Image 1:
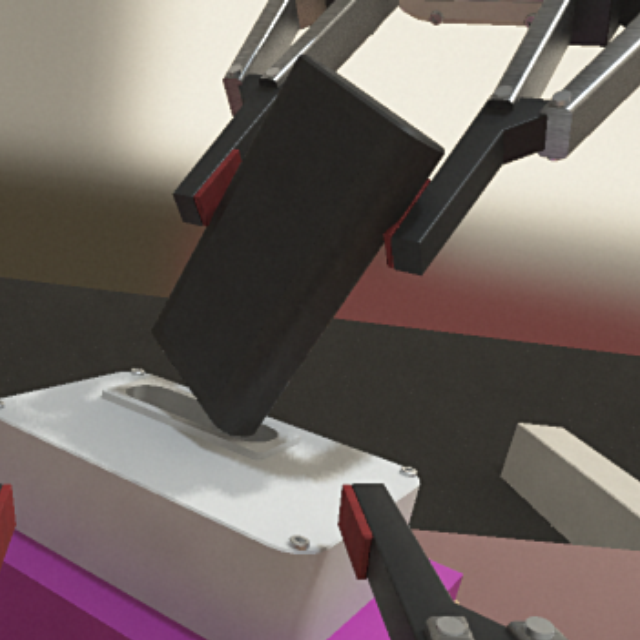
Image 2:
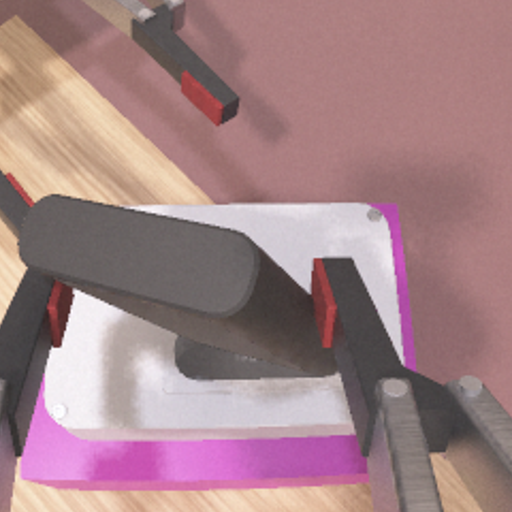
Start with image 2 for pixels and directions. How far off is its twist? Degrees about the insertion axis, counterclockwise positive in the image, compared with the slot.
-20

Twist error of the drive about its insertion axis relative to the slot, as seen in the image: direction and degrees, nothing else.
clockwise 20°

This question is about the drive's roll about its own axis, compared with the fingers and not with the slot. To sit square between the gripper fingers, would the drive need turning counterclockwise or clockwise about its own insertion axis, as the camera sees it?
Counterclockwise

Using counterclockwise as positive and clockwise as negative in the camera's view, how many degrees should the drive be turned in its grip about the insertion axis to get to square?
+18°

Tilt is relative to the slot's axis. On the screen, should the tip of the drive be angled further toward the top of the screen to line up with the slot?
No

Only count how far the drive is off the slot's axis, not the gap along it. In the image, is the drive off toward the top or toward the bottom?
Top

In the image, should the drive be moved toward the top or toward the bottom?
Bottom

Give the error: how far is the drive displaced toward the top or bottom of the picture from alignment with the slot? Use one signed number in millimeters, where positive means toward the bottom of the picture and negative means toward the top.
-3.2 mm

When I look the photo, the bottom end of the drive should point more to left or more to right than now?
left
